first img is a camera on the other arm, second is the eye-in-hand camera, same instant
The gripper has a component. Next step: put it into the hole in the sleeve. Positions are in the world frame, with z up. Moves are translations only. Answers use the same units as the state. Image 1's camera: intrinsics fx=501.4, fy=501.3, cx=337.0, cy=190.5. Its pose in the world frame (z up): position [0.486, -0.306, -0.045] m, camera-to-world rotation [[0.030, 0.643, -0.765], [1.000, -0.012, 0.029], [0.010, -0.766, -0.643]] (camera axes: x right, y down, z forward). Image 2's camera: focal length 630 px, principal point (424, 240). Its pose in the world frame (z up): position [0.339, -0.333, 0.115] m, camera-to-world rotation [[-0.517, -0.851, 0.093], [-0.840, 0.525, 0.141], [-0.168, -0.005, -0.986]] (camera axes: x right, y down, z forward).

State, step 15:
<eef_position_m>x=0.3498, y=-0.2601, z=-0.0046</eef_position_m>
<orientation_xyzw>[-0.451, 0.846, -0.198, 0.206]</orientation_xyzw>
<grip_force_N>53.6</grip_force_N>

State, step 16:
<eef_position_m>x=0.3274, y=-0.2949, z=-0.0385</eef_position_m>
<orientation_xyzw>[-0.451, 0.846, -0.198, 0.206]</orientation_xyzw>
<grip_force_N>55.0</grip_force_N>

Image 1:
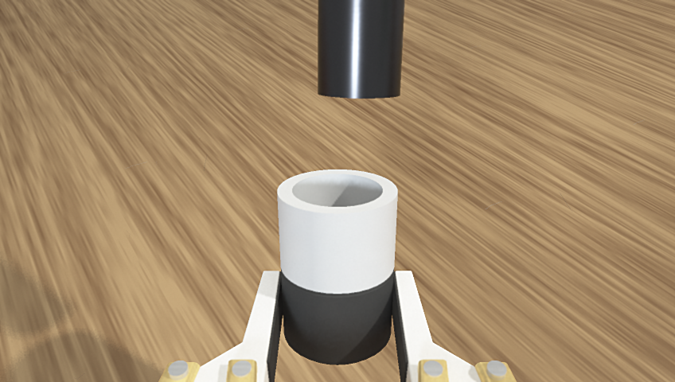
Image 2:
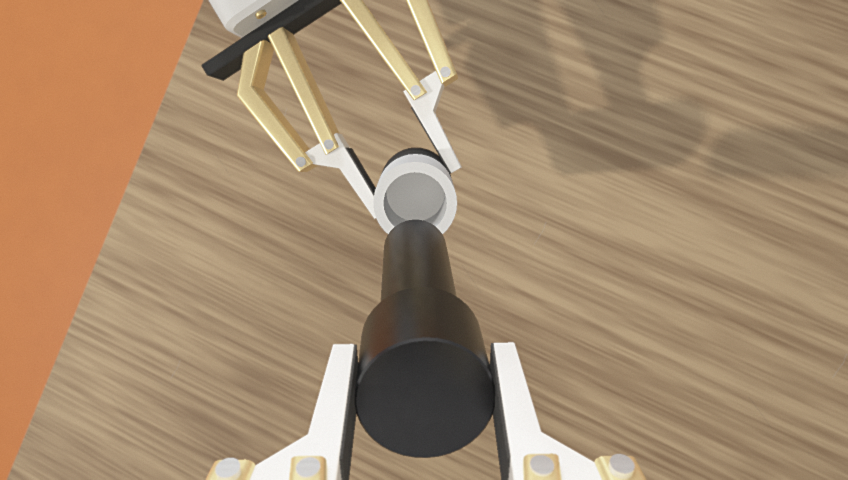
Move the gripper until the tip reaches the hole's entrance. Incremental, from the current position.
x=0.0176, y=-0.0064, z=-0.0203
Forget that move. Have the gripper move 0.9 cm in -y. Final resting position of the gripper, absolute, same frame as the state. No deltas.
x=0.3274, y=-0.3039, z=-0.0385
